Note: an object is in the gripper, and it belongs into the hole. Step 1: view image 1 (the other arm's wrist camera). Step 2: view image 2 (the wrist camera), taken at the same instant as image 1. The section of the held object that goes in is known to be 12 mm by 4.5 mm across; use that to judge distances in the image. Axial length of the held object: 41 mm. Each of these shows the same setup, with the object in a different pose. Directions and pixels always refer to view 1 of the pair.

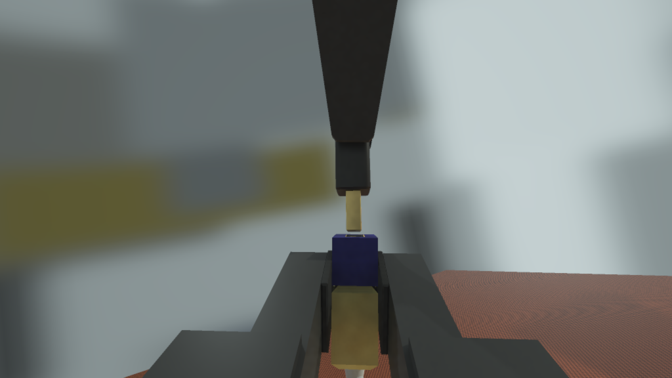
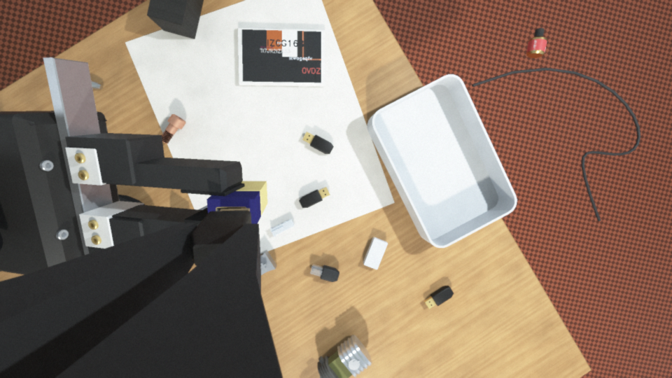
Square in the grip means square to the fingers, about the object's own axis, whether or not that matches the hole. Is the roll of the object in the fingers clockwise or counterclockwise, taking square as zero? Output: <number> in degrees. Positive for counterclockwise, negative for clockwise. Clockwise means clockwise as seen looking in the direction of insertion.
0

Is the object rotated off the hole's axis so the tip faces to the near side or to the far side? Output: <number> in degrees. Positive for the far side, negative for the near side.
-5

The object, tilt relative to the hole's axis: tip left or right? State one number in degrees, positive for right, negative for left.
1

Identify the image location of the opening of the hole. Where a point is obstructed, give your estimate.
(355, 235)

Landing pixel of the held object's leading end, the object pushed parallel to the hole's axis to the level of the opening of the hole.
(354, 235)

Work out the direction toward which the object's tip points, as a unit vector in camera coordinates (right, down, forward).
[0.01, 0.98, -0.17]

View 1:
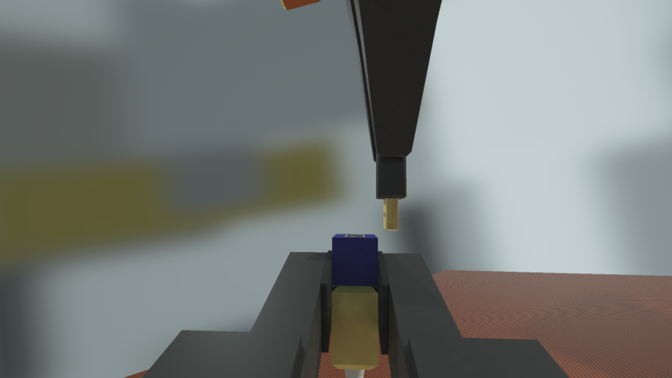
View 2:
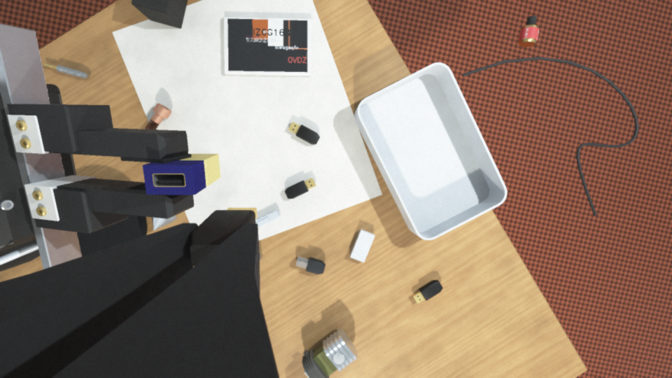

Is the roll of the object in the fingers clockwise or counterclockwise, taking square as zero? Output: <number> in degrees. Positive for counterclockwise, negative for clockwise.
0

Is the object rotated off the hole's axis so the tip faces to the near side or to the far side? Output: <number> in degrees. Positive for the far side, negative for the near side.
0

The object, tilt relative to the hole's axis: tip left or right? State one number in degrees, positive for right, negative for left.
0

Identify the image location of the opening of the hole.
(355, 235)

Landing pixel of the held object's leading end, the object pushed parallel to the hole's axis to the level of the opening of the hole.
(390, 232)

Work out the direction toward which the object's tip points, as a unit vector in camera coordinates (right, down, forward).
[-0.01, 1.00, -0.09]
